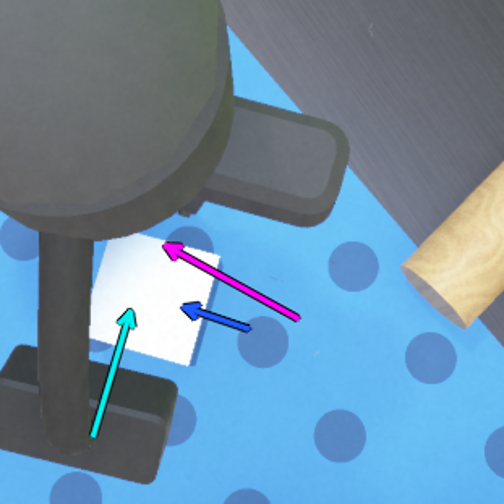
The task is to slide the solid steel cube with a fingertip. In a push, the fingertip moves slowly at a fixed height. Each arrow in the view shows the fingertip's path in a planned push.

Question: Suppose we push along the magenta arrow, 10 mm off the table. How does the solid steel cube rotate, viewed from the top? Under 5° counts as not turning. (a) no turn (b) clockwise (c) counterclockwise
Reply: c

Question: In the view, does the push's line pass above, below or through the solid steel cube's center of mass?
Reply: Above it

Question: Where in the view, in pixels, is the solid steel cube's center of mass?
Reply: (155, 299)

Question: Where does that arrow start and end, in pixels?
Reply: From (297, 318) to (166, 246)
